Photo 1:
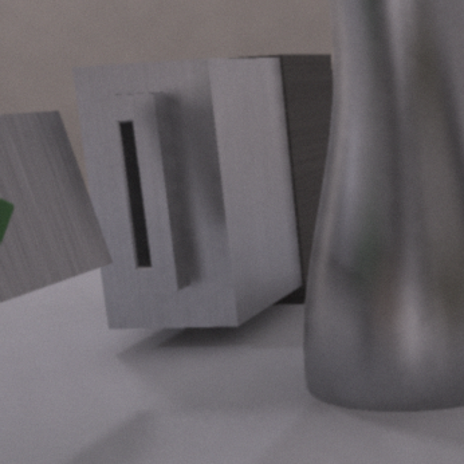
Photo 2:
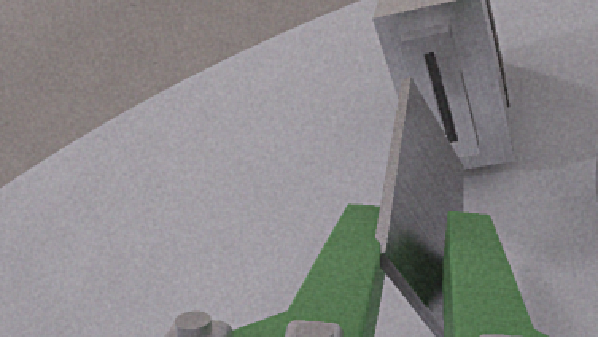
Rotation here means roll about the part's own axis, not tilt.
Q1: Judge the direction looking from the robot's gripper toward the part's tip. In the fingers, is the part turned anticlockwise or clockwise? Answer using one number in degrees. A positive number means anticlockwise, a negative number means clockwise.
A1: +31.3
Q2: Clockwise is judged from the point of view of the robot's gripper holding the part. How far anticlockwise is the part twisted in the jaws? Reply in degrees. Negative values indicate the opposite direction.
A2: +31.3
